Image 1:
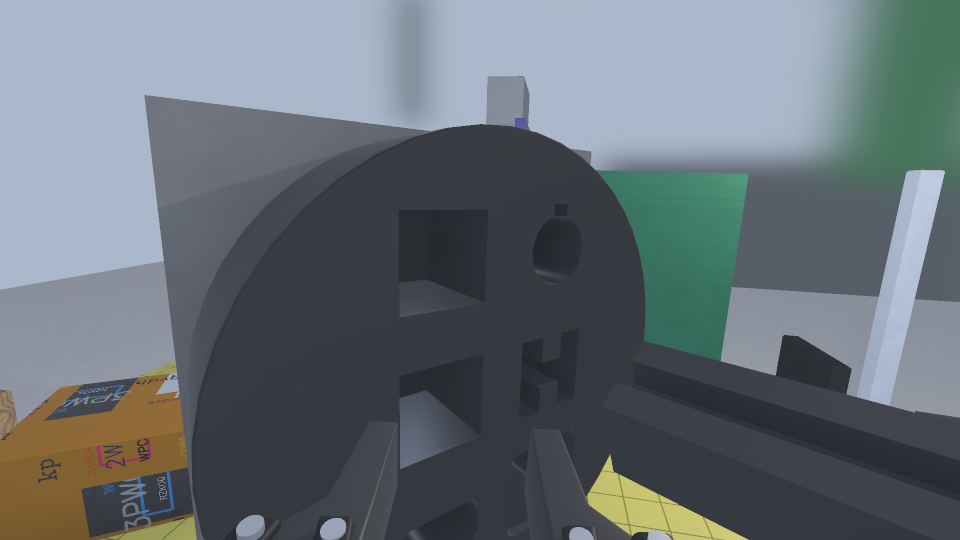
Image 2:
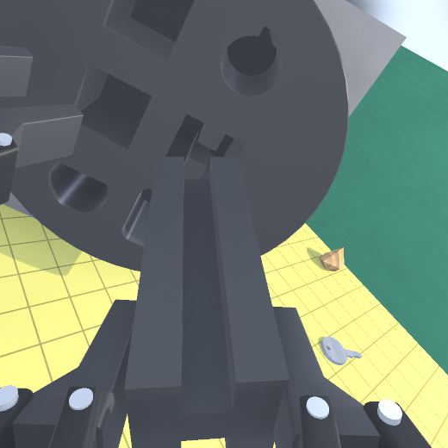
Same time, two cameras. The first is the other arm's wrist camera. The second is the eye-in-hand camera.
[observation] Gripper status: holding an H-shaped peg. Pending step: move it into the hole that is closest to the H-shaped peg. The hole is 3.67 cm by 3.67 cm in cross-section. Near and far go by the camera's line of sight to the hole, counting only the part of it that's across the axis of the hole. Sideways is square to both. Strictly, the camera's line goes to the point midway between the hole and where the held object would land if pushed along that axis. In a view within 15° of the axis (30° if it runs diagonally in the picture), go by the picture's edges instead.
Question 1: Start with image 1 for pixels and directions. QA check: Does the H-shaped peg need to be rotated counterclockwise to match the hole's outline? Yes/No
No
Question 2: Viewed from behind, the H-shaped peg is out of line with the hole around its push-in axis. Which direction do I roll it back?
Clockwise
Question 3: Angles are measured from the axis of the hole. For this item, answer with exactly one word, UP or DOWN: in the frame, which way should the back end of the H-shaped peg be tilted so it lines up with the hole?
DOWN
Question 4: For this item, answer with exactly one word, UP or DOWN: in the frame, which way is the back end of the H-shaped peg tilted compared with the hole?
UP
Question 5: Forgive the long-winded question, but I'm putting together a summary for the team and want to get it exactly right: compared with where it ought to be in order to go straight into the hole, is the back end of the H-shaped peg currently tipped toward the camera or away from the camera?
Away
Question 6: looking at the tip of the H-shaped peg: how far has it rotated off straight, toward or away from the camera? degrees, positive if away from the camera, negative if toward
-8°
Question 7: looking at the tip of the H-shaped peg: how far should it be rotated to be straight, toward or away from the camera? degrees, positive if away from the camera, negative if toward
+8°
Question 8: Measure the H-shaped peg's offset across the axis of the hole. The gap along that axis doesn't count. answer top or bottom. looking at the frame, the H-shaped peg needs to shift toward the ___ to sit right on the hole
bottom
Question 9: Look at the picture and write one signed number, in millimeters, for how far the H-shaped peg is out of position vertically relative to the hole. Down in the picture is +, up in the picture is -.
-2.8 mm
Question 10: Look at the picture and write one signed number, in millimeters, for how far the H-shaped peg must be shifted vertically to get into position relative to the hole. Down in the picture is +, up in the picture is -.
+2.8 mm
